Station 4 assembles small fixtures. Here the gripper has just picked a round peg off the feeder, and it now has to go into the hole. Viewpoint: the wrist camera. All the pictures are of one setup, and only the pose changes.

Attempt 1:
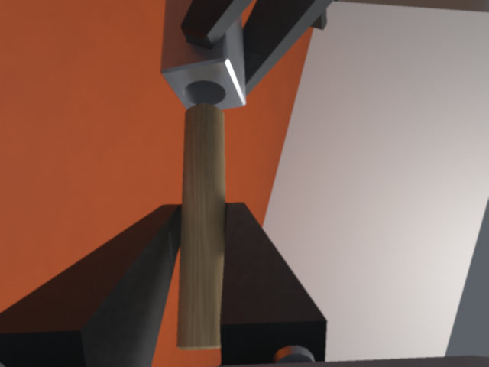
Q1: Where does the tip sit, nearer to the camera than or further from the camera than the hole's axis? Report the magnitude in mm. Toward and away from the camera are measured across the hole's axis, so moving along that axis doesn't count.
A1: 0.0 mm
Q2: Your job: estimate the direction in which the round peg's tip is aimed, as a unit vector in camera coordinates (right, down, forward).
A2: [-0.04, -0.92, 0.39]
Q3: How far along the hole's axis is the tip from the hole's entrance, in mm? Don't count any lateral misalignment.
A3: 9.7 mm

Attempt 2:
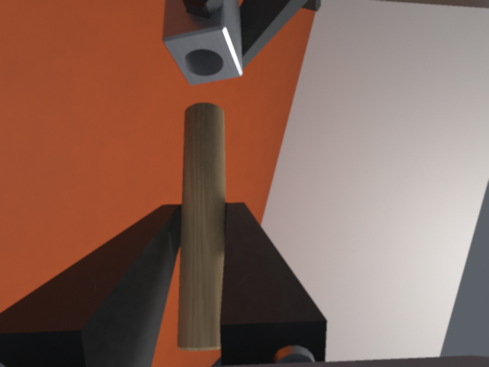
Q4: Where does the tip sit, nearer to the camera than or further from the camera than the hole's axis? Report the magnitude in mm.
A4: 4.3 mm nearer
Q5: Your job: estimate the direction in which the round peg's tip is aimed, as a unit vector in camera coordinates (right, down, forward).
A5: [-0.03, -0.93, 0.36]
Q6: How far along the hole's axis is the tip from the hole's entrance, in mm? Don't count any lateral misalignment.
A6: 28.3 mm
